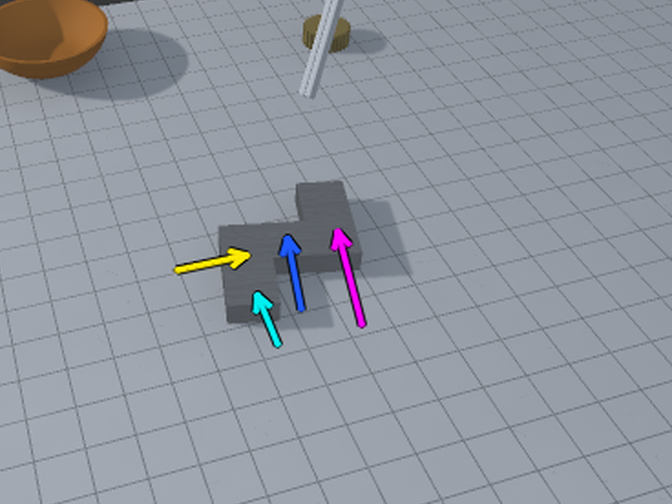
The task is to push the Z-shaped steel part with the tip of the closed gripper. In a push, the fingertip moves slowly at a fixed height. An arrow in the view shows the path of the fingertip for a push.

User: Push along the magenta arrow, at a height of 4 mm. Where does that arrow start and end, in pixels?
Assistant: From (362, 324) to (337, 231)

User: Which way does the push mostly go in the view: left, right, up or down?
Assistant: up

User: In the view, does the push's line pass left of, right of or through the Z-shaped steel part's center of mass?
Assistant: Right of it

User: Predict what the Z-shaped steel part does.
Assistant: It slides, and turns counterclockwise by about 35° (seen from above).
